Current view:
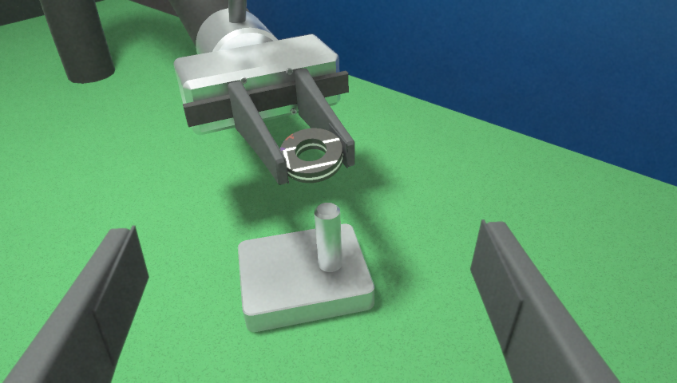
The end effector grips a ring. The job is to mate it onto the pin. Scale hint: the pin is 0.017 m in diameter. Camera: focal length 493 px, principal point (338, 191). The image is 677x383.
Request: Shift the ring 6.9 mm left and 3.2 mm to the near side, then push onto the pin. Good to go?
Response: No. That move goes the wrong way. Tilt the ring's tail end 3° right and 13° to the far side, pivoting on its bottom. Shift the ring 6.9 mm right and 3.2 mm to the near side. Then guide it straight on.
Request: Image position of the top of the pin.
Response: (326, 208)
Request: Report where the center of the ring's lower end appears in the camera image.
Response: (312, 160)
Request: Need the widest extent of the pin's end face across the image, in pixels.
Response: 20 px
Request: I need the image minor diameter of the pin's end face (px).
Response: 12 px
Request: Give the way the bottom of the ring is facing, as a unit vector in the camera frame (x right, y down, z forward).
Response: [0.07, 0.64, 0.77]
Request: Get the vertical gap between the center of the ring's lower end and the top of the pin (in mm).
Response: 35.8 mm
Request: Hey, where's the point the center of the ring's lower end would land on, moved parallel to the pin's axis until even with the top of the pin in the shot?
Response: (316, 206)
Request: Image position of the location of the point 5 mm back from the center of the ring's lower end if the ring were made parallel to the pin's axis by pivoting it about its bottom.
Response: (311, 153)
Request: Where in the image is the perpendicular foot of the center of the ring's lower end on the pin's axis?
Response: (324, 162)
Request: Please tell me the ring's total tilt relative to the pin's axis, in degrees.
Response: 14°
